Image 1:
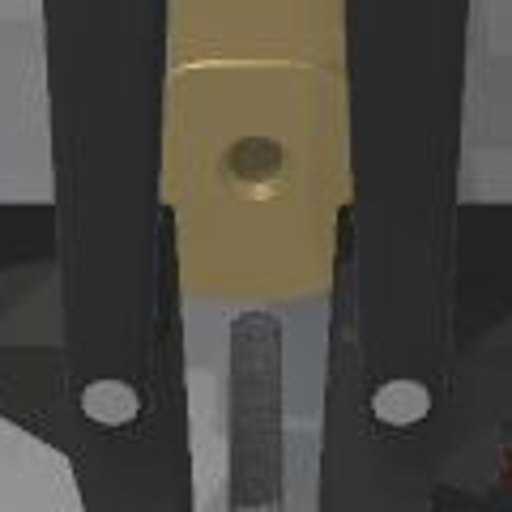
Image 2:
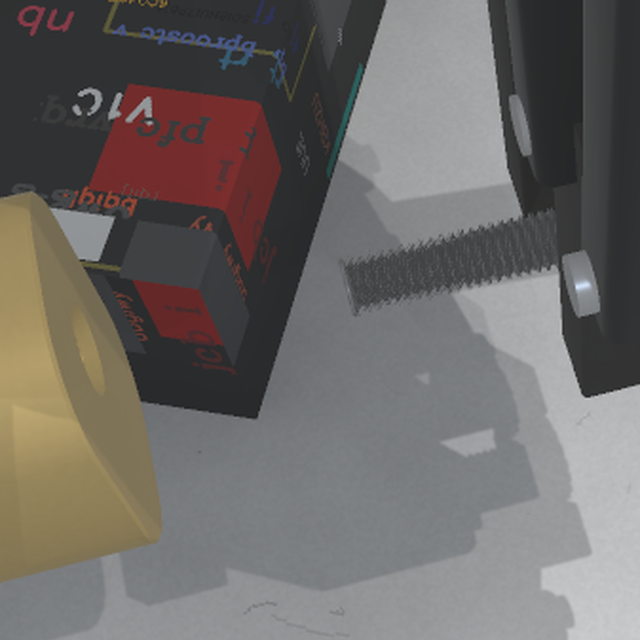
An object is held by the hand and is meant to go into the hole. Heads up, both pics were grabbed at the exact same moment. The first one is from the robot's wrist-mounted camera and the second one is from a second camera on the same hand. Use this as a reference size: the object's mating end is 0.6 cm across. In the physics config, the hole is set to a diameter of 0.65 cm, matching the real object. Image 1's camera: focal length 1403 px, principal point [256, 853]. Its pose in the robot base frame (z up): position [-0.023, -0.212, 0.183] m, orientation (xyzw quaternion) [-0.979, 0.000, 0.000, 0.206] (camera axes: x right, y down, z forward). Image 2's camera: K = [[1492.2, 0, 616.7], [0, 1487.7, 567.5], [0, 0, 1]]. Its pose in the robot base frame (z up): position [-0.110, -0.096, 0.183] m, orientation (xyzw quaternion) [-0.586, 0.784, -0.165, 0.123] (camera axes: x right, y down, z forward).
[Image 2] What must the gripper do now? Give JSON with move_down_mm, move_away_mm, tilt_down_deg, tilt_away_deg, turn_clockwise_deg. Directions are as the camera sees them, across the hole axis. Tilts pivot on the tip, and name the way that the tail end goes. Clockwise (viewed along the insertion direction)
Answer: {"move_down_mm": -0.1, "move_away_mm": -0.1, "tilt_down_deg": 0, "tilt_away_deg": 0, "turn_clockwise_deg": 0}

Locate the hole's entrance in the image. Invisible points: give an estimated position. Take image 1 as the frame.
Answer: [255, 168]

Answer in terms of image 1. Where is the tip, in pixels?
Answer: [255, 328]

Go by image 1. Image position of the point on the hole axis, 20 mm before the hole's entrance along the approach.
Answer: [255, 295]

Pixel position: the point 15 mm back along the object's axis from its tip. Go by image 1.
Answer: [255, 434]

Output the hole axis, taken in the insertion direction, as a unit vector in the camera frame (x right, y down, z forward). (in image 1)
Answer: [0.00, -0.92, 0.40]

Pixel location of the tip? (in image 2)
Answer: [345, 288]

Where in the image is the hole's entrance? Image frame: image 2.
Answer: [88, 349]

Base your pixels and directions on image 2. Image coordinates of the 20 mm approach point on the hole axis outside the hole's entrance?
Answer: [297, 299]

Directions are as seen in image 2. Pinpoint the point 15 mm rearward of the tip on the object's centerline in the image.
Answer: [496, 252]

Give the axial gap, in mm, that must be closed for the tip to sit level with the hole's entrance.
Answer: 24.7 mm

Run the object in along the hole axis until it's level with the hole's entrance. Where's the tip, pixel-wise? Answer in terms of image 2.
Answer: [88, 350]

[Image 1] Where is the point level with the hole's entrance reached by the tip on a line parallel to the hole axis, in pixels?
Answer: [255, 169]
